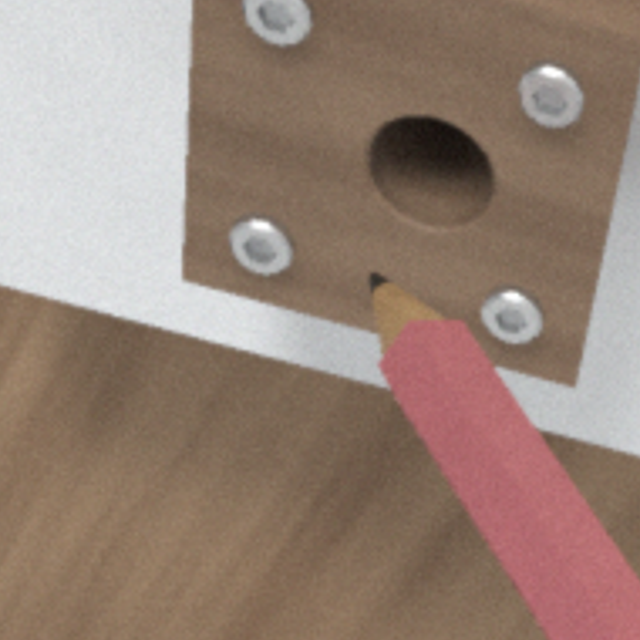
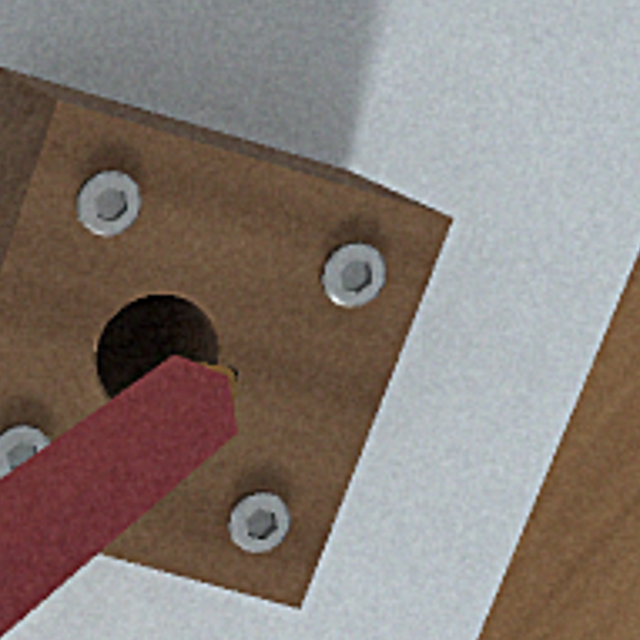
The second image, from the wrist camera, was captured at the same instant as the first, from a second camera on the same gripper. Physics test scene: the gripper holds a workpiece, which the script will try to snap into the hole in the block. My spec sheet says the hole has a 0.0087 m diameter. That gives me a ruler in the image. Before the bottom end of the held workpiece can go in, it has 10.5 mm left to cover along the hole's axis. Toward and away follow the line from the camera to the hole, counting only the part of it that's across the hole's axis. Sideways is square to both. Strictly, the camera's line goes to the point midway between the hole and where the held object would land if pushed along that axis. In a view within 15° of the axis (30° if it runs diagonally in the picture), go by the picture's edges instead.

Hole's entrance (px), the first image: (430, 175)
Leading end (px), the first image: (373, 276)
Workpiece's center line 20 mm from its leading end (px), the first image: (481, 441)
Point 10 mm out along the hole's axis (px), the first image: (407, 260)
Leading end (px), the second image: (232, 373)
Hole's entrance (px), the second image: (158, 356)
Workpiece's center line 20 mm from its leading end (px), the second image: (139, 445)
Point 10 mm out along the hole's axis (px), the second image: (193, 388)
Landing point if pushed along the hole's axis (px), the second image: (193, 340)
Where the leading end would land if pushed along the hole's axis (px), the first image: (399, 187)

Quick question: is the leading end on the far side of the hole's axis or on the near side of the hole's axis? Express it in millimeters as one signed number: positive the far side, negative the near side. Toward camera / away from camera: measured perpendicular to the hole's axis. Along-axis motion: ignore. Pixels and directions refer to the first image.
+2

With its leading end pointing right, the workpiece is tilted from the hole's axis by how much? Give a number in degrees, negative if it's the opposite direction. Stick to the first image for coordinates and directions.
-27

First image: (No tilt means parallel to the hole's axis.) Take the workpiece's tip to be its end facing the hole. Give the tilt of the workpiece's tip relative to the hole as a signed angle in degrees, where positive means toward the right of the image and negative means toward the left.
-27°
